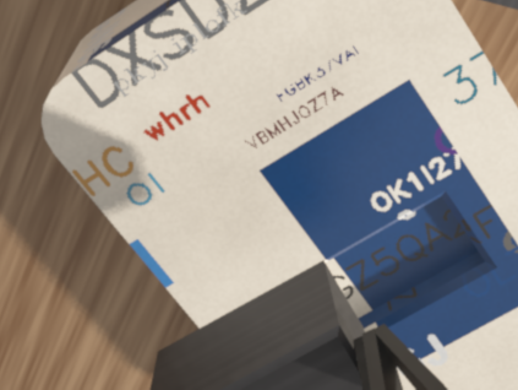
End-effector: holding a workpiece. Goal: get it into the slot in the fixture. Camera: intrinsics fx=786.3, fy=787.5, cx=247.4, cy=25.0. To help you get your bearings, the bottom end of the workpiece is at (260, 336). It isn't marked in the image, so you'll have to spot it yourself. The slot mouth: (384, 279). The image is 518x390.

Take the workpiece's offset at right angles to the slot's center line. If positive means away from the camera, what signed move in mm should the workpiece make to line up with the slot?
+5.4 mm

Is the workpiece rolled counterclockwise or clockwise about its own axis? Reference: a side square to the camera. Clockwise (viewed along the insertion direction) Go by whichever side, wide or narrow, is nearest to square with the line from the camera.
counterclockwise

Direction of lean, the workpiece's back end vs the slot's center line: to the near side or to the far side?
near side

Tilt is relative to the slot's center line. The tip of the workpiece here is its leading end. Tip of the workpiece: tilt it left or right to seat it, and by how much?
Right by 2°

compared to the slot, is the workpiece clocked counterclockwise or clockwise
clockwise

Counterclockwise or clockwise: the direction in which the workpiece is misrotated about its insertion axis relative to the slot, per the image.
clockwise

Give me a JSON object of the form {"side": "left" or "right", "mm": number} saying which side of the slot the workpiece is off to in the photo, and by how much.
{"side": "left", "mm": 21.6}
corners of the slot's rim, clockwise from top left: (282, 291), (442, 200), (487, 266), (330, 352)
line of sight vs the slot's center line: 37 deg
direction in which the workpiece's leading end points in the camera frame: [0.00, -0.12, 0.99]
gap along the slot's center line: 16.8 mm
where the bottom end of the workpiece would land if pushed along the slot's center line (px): (258, 270)
